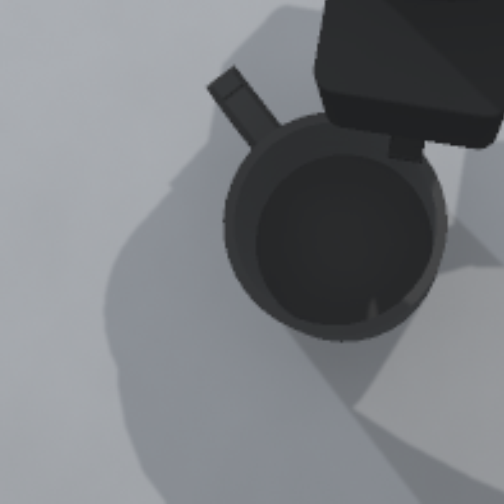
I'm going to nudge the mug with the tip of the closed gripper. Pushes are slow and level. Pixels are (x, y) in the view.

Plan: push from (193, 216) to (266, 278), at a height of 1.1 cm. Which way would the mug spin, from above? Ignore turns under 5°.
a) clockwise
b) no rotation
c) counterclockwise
c
